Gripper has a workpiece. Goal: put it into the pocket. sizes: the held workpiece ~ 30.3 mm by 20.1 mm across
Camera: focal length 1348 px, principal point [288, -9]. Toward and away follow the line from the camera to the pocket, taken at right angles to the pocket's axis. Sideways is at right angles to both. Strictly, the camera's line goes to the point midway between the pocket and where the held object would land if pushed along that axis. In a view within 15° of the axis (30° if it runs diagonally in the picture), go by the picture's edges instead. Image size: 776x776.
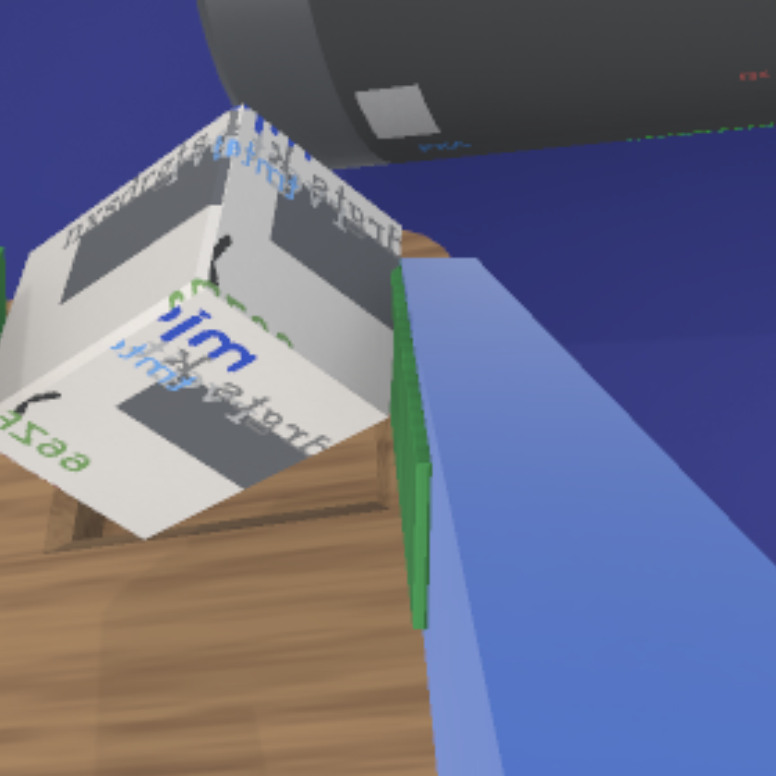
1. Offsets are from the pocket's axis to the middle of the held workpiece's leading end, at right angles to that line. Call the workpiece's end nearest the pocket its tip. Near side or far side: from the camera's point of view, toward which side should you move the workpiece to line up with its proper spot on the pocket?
Far side

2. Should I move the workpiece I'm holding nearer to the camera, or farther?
I should move it farther.

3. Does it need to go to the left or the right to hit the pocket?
left

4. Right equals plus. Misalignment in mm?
6 mm

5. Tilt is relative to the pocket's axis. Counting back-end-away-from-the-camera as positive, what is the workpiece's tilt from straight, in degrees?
22 degrees

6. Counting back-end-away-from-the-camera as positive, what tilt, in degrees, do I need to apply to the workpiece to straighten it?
-22 degrees

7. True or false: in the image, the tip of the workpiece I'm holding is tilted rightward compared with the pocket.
True

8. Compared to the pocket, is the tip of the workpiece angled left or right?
Right.

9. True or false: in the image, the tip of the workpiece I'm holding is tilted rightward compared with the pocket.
True
